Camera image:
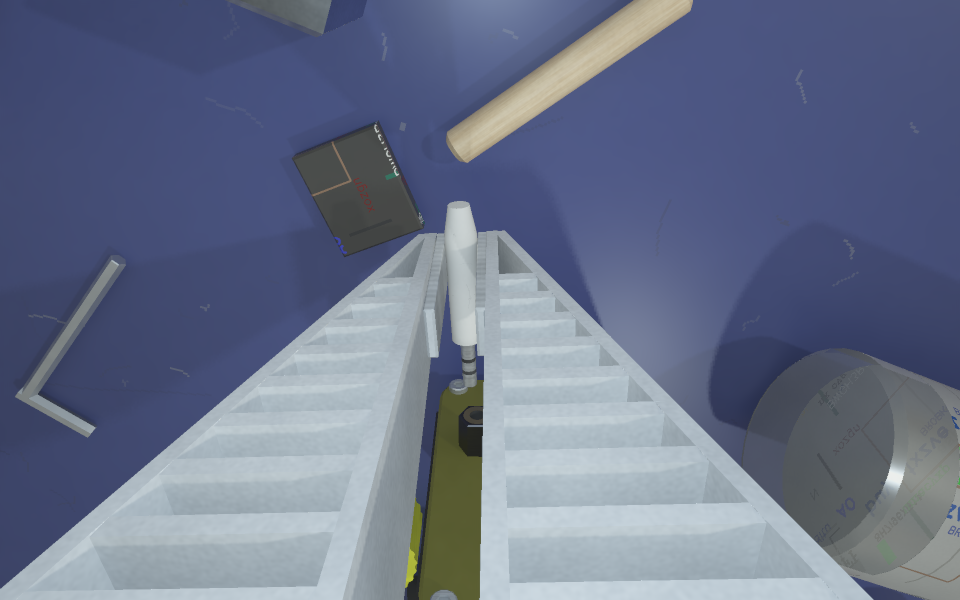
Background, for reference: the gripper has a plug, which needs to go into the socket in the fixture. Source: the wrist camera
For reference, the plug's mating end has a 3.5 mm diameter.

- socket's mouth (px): (477, 415)
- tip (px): (470, 384)
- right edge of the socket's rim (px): (484, 415)
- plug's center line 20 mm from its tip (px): (465, 316)
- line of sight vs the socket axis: 51.3°
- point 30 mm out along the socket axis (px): (477, 315)
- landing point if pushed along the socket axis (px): (470, 418)

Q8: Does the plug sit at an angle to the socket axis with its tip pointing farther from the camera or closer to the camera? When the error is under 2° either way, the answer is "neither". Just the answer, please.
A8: neither

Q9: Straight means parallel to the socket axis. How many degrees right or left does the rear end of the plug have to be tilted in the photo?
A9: 2.7° right.

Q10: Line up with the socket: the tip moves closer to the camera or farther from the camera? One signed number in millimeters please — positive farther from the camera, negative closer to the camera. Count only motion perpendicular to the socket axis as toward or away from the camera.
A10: +1.3

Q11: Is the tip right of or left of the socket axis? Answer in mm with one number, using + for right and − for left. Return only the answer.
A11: -1.8

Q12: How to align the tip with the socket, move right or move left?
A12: right
